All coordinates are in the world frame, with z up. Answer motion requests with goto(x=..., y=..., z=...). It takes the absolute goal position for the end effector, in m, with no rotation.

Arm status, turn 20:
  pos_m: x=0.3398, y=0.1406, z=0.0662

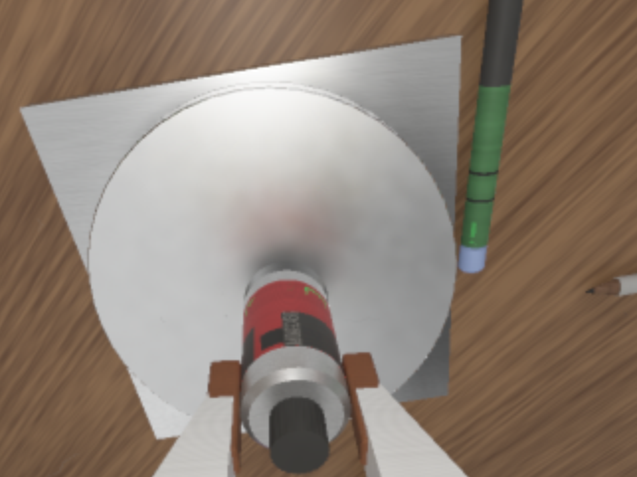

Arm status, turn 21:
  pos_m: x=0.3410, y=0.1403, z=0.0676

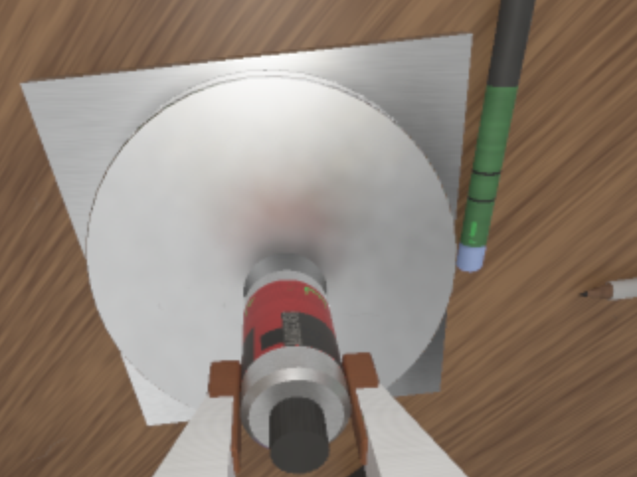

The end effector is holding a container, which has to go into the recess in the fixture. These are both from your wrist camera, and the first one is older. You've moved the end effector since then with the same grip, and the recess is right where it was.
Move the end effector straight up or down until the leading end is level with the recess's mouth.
goto(x=0.3410, y=0.1403, z=0.0577)
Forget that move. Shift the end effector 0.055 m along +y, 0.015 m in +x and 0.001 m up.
goto(x=0.3560, y=0.1953, z=0.0686)
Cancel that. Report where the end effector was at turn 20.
x=0.3398, y=0.1406, z=0.0662
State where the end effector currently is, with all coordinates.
x=0.3410, y=0.1403, z=0.0676
